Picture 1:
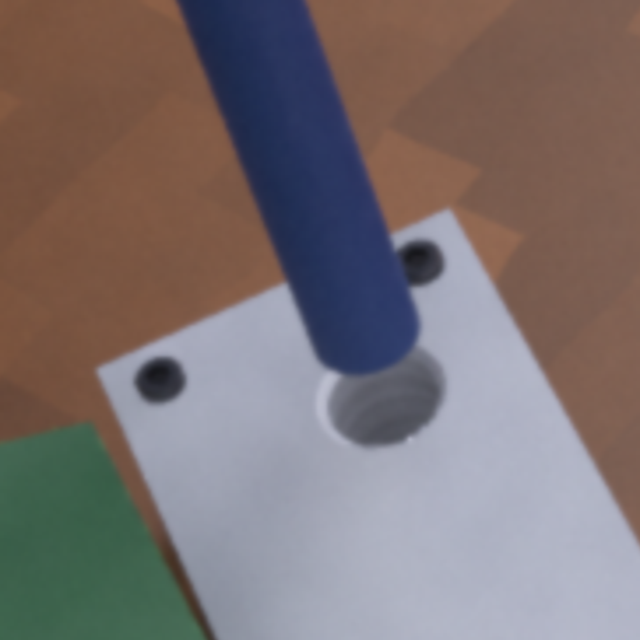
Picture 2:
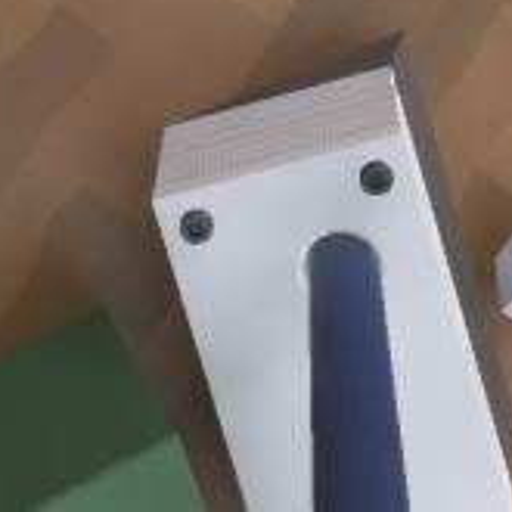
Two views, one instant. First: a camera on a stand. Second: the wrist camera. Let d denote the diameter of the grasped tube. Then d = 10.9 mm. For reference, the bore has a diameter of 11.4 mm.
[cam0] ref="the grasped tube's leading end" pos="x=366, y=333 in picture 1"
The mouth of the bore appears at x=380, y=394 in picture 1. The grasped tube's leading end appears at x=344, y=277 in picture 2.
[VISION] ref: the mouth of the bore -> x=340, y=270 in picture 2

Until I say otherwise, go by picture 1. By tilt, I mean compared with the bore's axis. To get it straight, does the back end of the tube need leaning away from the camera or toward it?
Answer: Toward the camera
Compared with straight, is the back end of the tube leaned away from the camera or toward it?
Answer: Away from the camera
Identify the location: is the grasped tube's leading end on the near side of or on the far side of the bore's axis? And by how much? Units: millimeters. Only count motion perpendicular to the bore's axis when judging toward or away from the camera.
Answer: far side, 2.2 mm
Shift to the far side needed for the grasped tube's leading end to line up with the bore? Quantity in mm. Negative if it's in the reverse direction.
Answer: -2.2
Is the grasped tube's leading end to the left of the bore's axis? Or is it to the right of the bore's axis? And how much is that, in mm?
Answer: right, 0.9 mm
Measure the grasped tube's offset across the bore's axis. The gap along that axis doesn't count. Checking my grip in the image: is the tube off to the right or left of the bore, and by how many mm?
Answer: Right, 0.9 mm
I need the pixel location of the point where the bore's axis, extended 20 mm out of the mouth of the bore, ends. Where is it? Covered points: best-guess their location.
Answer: x=332, y=271
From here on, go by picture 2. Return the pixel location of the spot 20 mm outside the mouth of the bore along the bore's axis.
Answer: x=344, y=336
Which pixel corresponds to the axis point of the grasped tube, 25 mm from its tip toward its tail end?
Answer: x=349, y=354
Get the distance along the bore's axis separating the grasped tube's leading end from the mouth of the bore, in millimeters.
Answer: 7.0 mm
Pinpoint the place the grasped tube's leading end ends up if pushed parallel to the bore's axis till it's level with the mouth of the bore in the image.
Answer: x=342, y=256
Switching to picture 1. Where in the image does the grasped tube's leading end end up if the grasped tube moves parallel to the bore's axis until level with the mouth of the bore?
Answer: x=382, y=375
